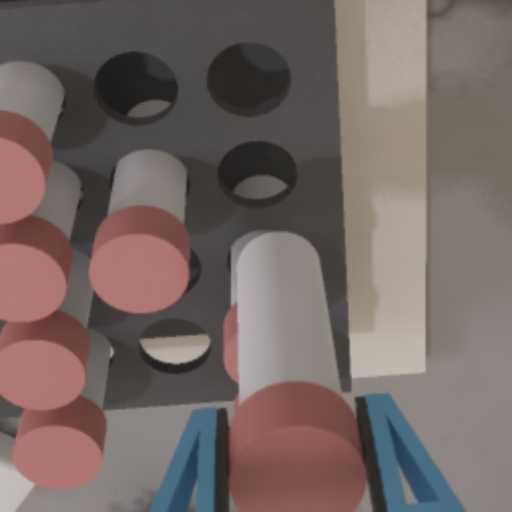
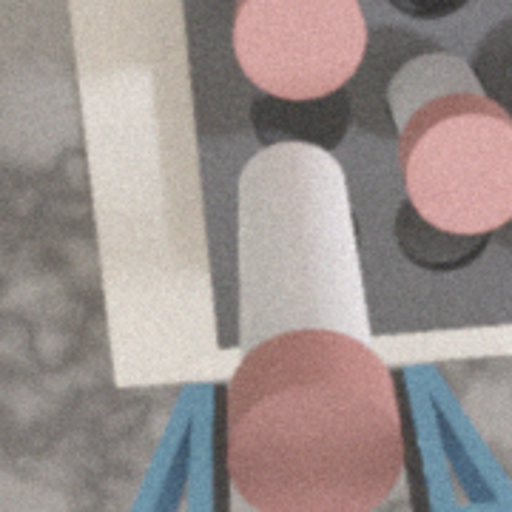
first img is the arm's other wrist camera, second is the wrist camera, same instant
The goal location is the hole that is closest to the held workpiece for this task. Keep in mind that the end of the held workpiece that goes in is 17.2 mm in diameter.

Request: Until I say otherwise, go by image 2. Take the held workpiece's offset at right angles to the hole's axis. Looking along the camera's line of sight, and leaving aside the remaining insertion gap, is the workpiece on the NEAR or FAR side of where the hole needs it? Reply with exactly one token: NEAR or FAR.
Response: NEAR
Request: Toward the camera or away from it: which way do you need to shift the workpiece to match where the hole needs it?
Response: Away
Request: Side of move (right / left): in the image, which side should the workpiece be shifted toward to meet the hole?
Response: Right
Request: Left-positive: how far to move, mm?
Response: -3 mm
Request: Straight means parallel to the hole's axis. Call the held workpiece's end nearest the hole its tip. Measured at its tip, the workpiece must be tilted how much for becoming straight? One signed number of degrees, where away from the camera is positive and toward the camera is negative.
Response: +7°
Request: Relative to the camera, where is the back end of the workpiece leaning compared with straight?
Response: Away from the camera
